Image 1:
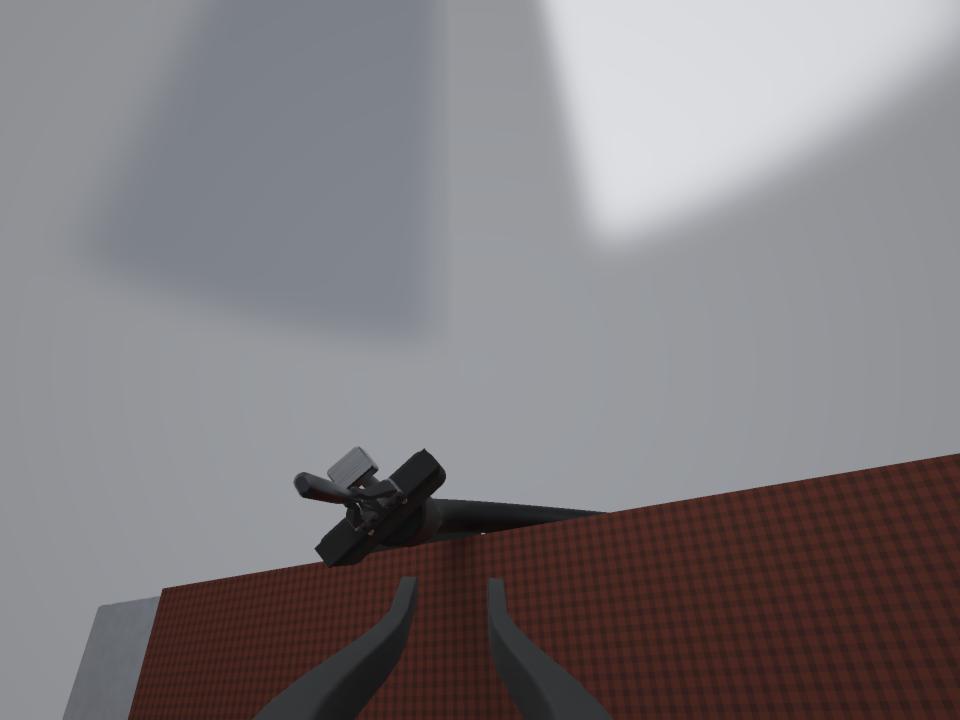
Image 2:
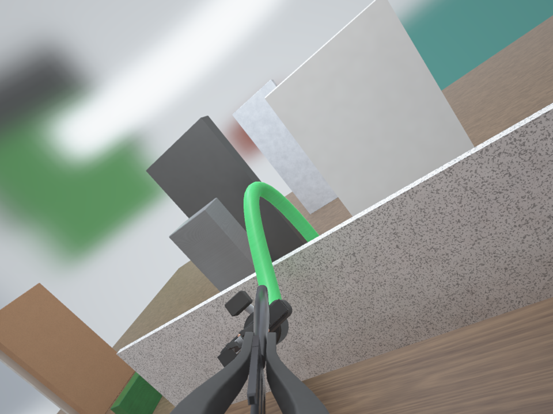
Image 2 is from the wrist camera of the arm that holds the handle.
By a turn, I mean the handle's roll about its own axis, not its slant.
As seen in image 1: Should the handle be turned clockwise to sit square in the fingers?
no
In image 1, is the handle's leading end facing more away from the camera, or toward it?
toward
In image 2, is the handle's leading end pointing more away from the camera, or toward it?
away
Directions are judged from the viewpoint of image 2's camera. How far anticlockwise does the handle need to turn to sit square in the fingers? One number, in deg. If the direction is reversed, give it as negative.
-8
